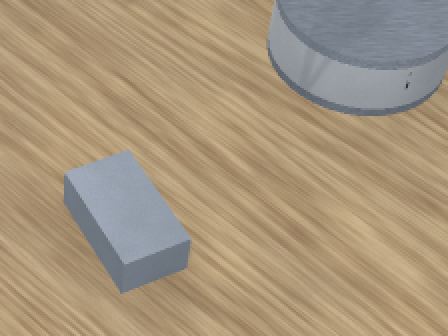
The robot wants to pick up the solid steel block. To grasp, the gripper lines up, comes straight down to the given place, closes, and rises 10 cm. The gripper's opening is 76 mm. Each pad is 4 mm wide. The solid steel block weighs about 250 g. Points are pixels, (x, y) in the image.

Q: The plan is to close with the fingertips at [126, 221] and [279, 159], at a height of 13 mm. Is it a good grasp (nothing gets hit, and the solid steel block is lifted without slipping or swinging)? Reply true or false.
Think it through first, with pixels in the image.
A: Way in: a finger hits the solid steel block at [128, 214].
Answer: false
